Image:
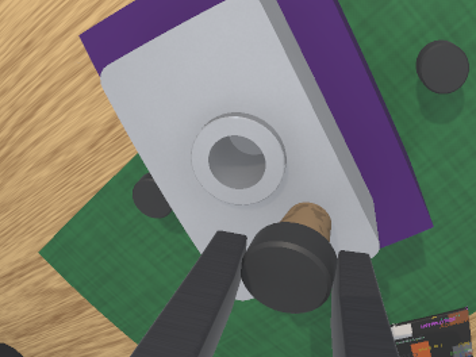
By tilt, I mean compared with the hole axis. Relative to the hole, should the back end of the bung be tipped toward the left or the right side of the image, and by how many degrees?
Toward the right side, 8 degrees
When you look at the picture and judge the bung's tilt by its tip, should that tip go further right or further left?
The tip should go further left.
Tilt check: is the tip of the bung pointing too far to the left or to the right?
right
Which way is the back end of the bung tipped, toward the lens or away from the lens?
Away from the lens
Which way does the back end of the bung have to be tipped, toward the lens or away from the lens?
Toward the lens
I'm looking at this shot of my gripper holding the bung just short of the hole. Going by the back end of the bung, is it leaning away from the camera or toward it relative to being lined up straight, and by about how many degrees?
Away from the camera, 5°
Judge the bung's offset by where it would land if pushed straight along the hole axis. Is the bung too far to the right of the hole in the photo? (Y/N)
Y
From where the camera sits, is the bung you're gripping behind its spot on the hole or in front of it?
Behind
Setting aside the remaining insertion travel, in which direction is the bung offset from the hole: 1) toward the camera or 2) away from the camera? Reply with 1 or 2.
2
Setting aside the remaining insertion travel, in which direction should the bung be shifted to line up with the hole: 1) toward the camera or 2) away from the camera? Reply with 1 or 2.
1
